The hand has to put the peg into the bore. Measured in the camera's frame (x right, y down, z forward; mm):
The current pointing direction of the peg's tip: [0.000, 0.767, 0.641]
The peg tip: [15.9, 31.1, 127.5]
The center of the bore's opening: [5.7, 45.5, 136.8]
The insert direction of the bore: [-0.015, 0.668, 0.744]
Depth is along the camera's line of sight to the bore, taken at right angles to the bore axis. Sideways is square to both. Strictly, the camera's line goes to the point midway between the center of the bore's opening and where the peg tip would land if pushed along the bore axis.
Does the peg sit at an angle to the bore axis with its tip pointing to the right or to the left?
Right
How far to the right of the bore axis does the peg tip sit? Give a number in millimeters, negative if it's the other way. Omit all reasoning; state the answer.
8.8
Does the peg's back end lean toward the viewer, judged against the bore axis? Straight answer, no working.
No
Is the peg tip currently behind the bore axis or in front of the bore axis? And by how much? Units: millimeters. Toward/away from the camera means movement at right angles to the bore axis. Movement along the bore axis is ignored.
Behind, 6.4 mm
